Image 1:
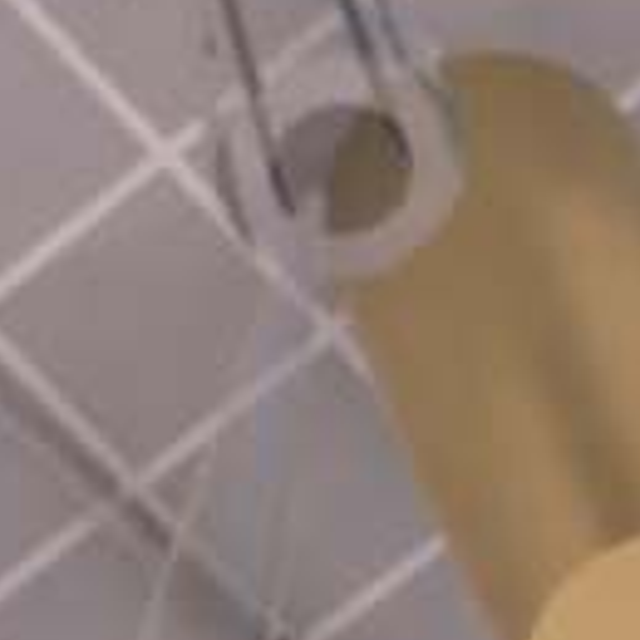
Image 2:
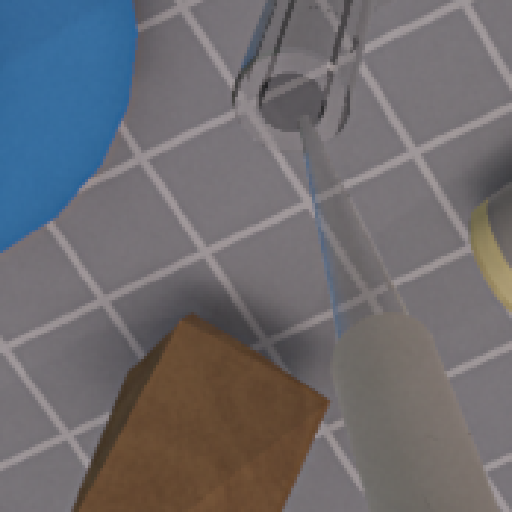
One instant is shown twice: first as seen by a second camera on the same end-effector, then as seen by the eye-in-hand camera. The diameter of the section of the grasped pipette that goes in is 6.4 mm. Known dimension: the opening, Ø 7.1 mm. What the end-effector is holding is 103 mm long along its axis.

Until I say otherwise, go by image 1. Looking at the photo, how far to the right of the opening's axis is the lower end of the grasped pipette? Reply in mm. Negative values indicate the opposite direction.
-1.8
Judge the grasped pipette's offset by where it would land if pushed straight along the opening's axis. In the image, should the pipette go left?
No
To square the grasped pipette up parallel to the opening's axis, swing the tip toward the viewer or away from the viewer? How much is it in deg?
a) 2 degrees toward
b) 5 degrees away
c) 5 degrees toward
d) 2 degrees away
d
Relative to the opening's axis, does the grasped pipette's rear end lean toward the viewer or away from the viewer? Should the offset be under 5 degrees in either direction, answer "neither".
neither
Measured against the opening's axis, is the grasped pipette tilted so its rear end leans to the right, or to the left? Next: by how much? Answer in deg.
Left, 15 degrees
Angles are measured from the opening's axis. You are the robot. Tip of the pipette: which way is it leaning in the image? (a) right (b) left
a
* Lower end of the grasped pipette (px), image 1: (313, 201)
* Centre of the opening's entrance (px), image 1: (341, 169)
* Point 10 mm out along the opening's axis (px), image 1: (371, 258)
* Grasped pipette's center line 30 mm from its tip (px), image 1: (222, 580)
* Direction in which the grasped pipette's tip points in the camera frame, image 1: [0.24, -0.40, 0.88]
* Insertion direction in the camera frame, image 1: [-0.01, -0.30, 0.95]
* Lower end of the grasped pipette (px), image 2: (304, 120)
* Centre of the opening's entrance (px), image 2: (291, 102)
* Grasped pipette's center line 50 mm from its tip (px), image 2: (394, 392)
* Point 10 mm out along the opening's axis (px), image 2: (277, 149)
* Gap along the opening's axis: 3.4 mm
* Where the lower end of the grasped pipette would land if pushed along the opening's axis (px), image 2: (308, 105)
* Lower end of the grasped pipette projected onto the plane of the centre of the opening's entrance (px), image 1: (304, 172)
